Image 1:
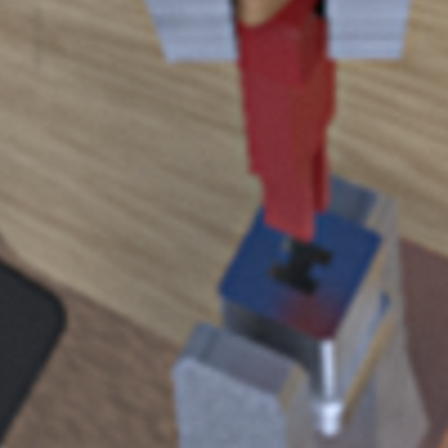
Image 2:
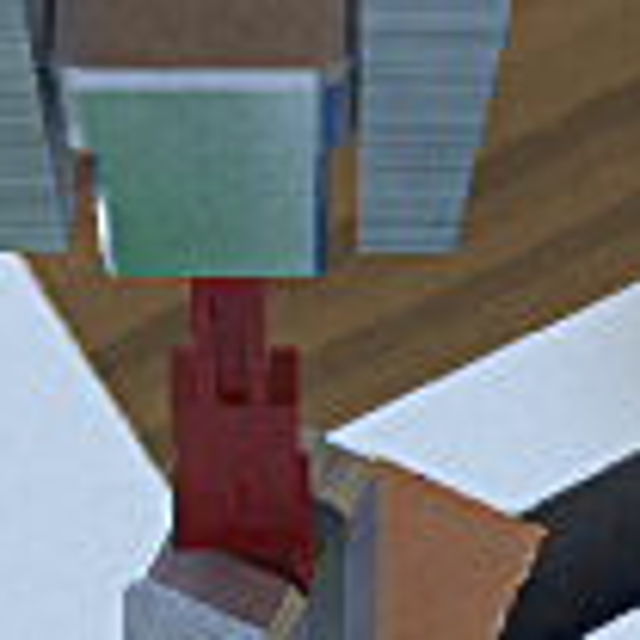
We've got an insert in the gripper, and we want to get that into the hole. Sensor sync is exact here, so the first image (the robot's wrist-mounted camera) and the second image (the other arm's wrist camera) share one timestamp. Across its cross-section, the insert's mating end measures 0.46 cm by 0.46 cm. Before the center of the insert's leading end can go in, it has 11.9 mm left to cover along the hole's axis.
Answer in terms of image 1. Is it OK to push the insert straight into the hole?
Yes. It's lined up and straight, so push it straight in.

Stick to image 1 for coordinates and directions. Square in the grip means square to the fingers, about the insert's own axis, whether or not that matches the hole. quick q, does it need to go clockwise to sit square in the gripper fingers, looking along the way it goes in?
no
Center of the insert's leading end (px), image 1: (297, 214)
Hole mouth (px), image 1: (300, 264)
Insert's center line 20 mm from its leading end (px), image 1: (291, 118)
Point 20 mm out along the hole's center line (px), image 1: (294, 178)
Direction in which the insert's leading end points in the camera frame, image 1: [0.02, 0.48, 0.88]
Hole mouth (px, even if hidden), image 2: (218, 179)
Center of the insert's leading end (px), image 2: (227, 272)
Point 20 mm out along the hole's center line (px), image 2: (228, 330)
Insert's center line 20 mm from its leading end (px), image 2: (235, 405)
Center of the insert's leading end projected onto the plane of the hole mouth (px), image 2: (220, 179)
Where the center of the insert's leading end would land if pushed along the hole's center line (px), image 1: (300, 263)

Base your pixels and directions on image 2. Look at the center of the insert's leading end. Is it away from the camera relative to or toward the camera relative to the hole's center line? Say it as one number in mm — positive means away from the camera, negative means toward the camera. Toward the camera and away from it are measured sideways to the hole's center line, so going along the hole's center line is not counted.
0.0
